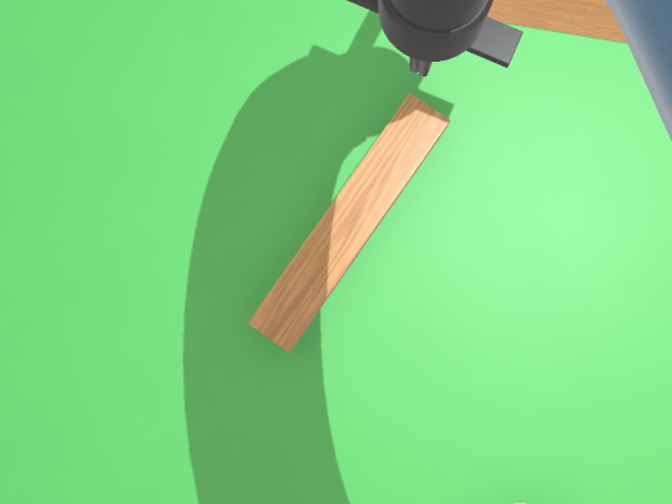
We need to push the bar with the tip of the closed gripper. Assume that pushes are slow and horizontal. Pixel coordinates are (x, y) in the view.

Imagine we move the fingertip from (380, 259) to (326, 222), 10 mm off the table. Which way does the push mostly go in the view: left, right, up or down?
left

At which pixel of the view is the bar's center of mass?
(350, 221)

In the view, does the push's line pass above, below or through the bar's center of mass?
Below it

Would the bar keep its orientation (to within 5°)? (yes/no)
no
